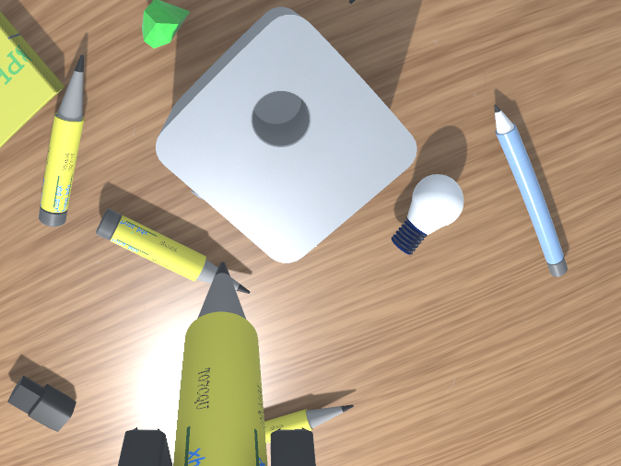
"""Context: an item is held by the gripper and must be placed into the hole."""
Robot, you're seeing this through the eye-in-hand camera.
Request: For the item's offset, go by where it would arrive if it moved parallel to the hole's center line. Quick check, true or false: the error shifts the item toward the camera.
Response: False
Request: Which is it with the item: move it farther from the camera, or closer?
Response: Move it closer to the camera, 12 mm.
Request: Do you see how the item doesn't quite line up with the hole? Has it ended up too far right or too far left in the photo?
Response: It's ended up too far left.
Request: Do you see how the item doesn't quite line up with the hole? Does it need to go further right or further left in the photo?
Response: It needs to go further right.
